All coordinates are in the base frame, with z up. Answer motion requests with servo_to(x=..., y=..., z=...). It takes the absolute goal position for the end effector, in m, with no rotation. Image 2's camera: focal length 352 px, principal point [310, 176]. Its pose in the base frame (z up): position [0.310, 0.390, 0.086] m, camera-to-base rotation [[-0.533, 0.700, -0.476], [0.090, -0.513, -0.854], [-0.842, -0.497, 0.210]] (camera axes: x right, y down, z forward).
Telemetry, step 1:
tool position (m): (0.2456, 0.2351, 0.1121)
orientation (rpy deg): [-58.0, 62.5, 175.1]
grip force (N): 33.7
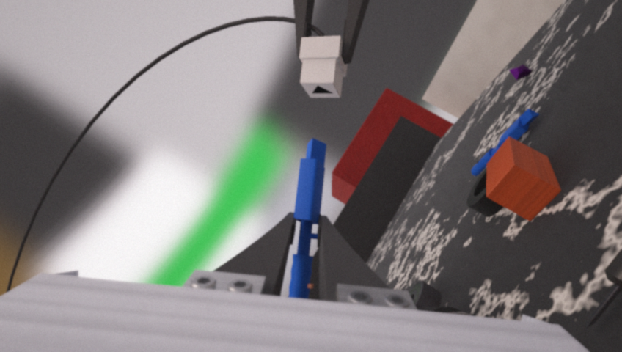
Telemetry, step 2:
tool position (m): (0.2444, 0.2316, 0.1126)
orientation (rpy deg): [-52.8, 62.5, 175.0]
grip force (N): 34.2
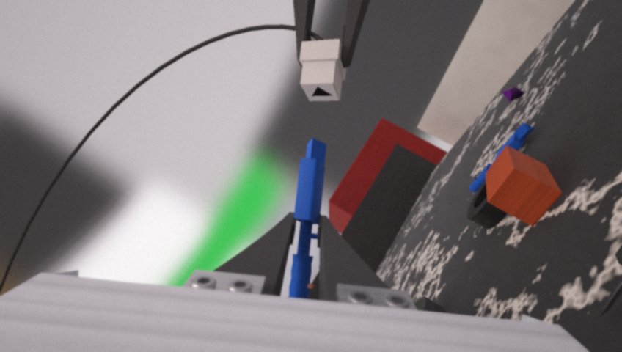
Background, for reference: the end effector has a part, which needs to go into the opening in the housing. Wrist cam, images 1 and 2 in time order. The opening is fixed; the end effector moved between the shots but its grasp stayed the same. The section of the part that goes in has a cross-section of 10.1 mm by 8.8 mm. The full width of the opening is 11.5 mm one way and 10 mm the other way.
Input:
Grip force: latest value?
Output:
34.2 N
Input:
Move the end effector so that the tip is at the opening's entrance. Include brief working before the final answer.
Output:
Now at (0.2444, 0.2316, 0.1126)
Move by (-0.0228, 0.0083, 0.0120)
x: 0.2444 - 0.0228 = 0.2216
y: 0.2316 + 0.0083 = 0.2399
z: 0.1126 + 0.0120 = 0.1246
Answer: servo_to(x=0.2216, y=0.2399, z=0.1246)
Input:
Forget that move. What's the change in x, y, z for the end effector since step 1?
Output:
(-0.0012, -0.0035, 0.0005)
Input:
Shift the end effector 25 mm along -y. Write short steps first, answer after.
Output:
Now at (0.2444, 0.2316, 0.1126)
Move by (0.0000, -0.0250, 0.0000)
x: 0.2444 + 0.0000 = 0.2444
y: 0.2316 - 0.0250 = 0.2066
z: 0.1126 + 0.0000 = 0.1126
Answer: servo_to(x=0.2444, y=0.2066, z=0.1126)
